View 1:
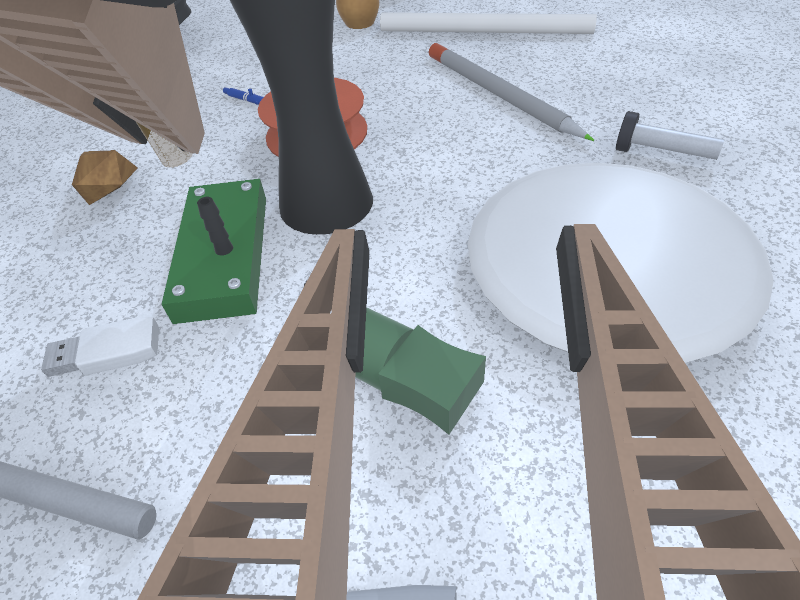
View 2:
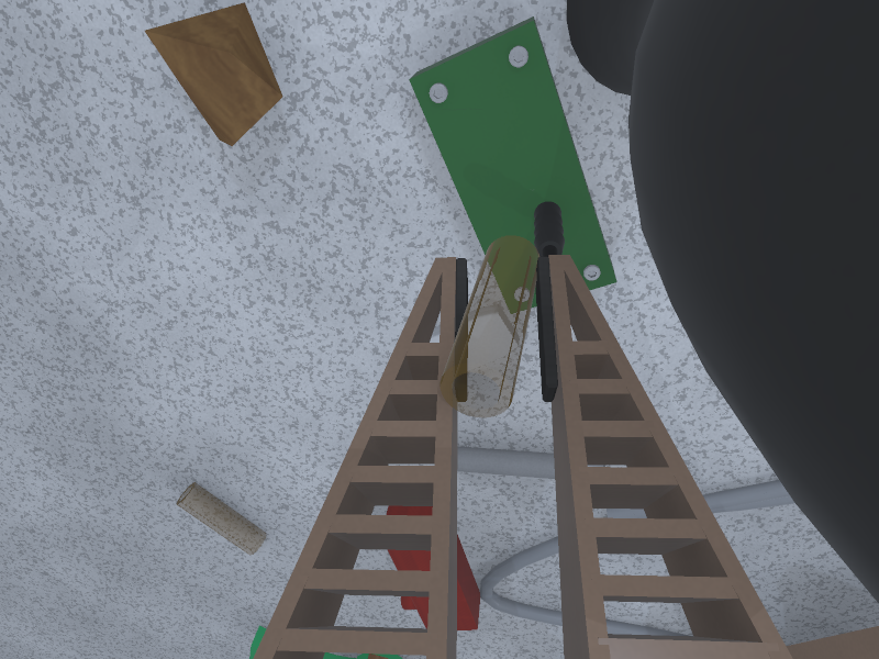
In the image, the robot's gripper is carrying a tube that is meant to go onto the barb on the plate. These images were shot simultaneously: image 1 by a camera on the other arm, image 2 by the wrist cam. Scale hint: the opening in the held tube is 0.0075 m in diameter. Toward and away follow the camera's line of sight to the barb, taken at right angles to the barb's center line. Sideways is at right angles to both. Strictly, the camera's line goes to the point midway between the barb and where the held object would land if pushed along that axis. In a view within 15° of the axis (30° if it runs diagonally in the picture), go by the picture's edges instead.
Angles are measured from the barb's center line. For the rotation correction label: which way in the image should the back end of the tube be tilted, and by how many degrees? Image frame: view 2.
Right, 6°
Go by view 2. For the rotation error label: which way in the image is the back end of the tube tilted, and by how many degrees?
Left, 6°
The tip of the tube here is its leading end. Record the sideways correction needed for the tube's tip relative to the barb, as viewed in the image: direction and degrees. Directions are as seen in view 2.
Left, 6°
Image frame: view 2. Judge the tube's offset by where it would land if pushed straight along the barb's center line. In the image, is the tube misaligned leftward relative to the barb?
Yes
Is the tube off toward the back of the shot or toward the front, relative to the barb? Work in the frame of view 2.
Toward the front
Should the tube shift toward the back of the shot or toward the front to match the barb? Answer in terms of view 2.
Toward the back
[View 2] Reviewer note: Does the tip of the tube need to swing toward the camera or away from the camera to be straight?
The tip needs to swing 4° away from the camera.
